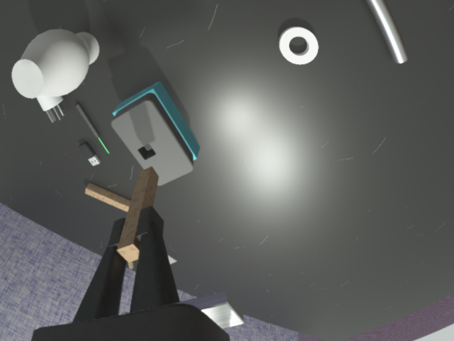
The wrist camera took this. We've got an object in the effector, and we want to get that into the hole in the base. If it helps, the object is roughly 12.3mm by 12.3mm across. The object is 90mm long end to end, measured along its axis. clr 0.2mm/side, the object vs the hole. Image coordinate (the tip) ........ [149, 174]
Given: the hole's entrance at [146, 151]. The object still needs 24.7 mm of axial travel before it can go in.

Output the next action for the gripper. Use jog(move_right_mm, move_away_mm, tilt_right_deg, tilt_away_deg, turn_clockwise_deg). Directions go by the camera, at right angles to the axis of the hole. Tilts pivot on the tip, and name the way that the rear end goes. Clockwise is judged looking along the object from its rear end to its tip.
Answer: jog(-7.0, -7.0, 1, 2, -1)
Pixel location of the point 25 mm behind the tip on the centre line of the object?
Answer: [145, 190]
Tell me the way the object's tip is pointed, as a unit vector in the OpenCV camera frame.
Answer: [0.02, -0.64, 0.77]
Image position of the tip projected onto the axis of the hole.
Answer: [143, 165]
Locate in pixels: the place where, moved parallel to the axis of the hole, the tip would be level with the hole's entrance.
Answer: [152, 160]
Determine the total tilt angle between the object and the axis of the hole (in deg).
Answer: 2°
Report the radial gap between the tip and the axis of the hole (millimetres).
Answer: 10 mm
